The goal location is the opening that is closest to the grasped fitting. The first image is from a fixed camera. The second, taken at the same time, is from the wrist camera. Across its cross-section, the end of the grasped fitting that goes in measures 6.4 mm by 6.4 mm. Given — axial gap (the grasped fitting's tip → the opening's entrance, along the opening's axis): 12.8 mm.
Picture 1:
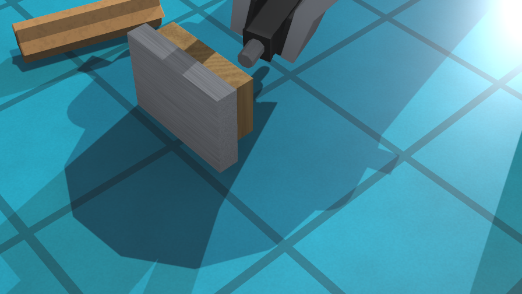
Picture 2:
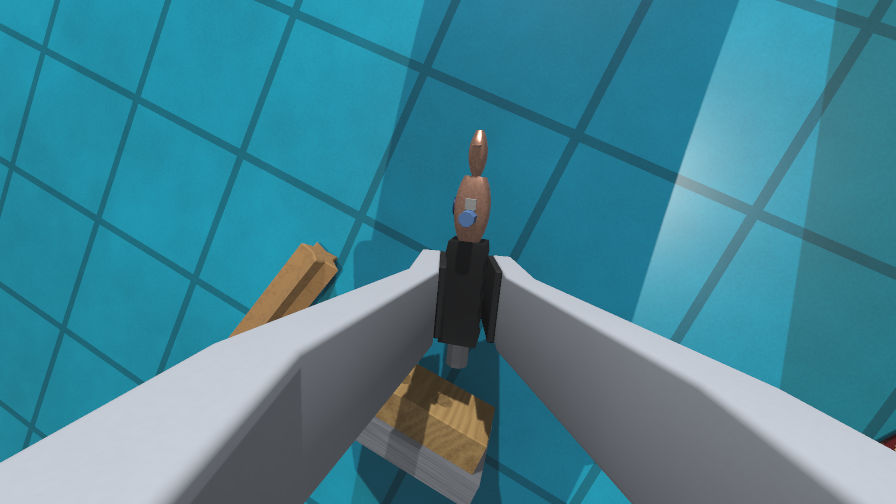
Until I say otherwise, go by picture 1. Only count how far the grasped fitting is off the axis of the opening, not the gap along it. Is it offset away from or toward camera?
Away
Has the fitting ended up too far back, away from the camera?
Yes
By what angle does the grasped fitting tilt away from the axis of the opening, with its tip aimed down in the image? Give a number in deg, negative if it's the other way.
+18
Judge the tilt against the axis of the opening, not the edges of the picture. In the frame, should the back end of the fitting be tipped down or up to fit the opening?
down
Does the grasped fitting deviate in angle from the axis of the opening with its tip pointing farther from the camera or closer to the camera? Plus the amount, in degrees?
8° closer
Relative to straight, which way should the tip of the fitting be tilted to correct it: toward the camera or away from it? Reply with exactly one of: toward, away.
away
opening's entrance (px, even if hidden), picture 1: (220, 76)
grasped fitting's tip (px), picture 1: (244, 61)
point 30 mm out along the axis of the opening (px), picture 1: (280, 41)
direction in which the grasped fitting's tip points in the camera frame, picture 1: [-0.47, 0.70, -0.53]
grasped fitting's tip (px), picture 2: (456, 363)
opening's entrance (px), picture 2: (442, 399)
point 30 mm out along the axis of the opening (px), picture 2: (482, 318)
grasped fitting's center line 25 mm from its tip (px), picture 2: (464, 288)
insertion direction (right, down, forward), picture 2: [-0.41, 0.90, 0.15]
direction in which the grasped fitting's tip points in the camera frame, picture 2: [-0.09, 0.98, 0.20]
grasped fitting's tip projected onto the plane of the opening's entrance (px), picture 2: (440, 397)
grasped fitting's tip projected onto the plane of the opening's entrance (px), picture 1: (218, 76)
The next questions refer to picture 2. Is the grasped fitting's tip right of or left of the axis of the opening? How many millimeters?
0.9 mm left
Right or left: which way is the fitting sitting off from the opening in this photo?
left
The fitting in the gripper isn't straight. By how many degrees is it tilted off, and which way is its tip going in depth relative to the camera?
6°, tip away from the camera
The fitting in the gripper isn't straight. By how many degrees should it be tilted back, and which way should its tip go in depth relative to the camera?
6°, tip toward the camera
